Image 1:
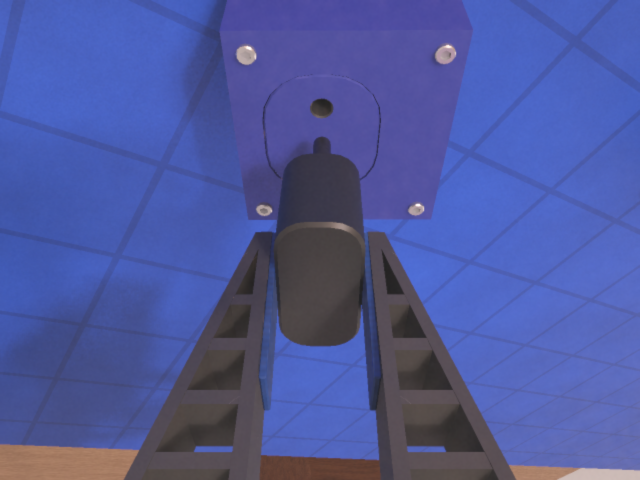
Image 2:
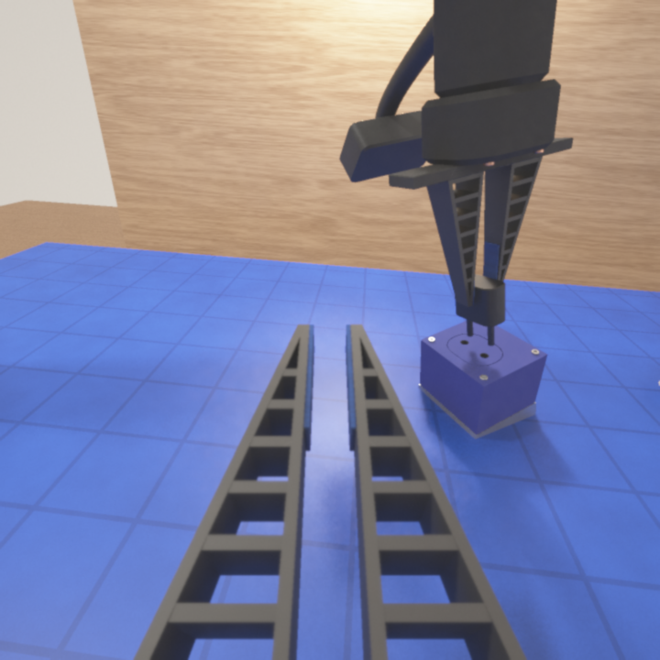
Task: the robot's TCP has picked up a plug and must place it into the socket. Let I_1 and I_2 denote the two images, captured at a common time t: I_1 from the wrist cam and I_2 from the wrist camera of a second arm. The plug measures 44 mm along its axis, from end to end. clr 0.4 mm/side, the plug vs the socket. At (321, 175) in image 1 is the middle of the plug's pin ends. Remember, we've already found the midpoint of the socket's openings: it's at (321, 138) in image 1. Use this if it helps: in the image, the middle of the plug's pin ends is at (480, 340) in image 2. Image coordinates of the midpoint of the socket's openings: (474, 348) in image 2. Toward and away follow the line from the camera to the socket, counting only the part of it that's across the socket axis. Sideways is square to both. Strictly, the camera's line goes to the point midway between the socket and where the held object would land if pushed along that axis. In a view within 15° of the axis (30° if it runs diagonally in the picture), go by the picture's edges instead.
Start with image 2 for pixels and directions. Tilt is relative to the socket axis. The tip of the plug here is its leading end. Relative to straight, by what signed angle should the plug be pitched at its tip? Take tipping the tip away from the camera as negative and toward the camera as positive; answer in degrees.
-6°
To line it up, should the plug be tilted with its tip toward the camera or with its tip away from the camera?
Tilt it 6° with its tip away from the camera.
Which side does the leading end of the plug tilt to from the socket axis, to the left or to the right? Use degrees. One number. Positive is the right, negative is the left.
+8
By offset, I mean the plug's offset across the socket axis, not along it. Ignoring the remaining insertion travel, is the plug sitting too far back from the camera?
No.
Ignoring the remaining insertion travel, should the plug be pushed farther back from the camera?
Yes.
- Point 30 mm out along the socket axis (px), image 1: (322, 219)
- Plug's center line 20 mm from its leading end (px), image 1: (320, 221)
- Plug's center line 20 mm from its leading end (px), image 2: (479, 314)
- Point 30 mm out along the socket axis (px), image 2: (478, 313)
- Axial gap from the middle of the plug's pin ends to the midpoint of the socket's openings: 10 mm
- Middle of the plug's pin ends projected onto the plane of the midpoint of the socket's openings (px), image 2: (478, 351)
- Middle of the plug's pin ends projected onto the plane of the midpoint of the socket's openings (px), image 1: (321, 150)
